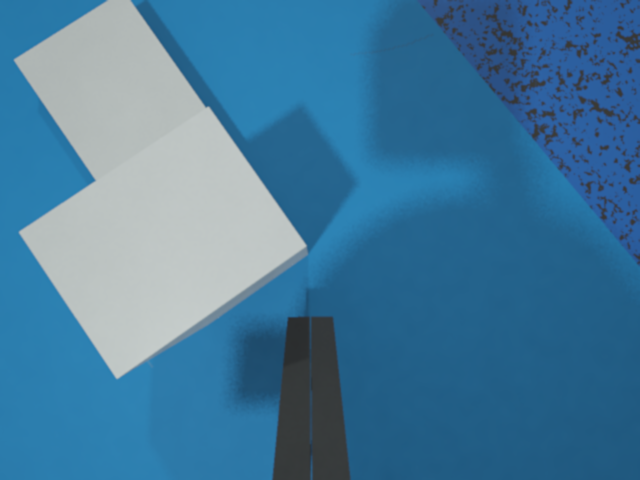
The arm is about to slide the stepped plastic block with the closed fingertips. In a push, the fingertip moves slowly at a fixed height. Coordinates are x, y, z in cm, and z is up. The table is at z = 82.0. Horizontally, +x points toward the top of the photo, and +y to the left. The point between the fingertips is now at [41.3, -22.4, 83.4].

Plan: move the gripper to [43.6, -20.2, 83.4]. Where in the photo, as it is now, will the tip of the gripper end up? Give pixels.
[233, 255]

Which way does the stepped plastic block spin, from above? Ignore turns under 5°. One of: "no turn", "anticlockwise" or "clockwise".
no turn
